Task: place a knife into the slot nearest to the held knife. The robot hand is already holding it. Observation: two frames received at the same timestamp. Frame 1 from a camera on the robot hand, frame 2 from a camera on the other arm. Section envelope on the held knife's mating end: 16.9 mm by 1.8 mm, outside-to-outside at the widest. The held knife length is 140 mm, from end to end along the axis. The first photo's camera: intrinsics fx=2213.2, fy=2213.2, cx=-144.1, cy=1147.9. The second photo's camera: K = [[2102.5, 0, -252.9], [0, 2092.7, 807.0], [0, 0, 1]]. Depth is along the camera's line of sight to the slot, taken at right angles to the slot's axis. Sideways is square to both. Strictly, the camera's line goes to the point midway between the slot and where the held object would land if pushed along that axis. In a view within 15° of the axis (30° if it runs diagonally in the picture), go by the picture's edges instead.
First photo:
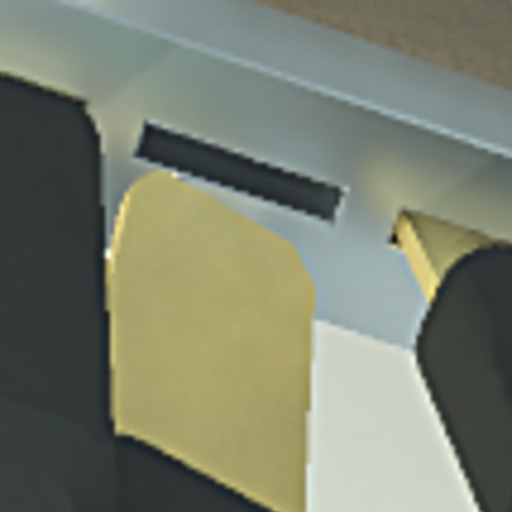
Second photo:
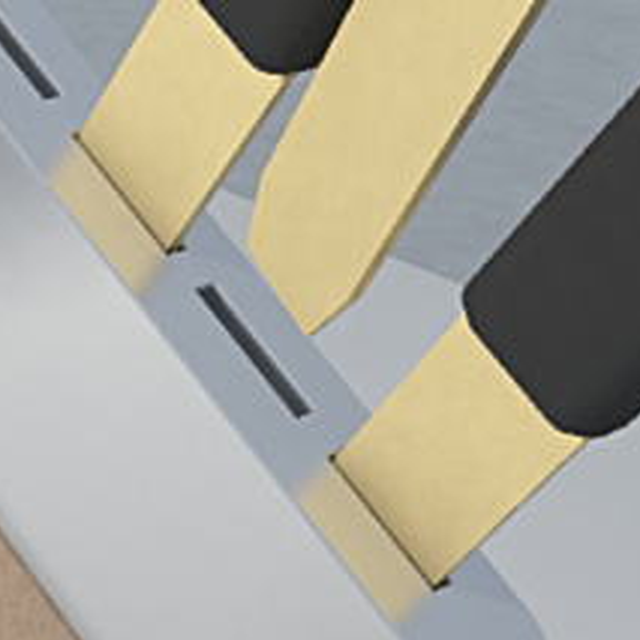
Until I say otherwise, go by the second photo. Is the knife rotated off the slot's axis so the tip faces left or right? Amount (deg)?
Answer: right, 6°

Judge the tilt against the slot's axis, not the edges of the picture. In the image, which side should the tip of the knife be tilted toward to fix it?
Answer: Left

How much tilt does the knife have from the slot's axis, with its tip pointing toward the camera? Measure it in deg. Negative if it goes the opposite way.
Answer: -6

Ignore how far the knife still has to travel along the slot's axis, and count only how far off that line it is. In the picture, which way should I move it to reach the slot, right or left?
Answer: right

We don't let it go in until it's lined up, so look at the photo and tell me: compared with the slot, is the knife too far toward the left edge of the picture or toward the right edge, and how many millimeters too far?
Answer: Toward the left edge, 1.8 mm

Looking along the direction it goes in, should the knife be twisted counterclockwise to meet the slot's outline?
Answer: Yes.

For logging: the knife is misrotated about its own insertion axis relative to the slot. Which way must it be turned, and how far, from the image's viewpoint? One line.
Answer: counterclockwise 10 degrees
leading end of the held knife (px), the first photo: (223,211)
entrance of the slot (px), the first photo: (240,173)
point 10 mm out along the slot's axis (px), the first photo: (247,200)
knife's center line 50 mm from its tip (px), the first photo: (187,472)
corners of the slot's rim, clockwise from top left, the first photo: (146,123), (345,190), (331,223), (134,157)
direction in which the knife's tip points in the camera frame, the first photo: [0.17, -0.66, 0.73]
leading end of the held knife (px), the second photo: (279,290)
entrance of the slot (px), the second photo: (255,349)
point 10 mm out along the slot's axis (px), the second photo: (305,286)
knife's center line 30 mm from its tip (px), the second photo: (409,64)
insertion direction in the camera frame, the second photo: [-0.31, 0.47, 0.83]
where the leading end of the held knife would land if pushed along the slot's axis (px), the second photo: (237,343)
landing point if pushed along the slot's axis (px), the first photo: (218,187)

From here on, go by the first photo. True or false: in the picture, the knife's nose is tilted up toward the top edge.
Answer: True

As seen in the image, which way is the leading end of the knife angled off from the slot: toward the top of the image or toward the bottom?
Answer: top
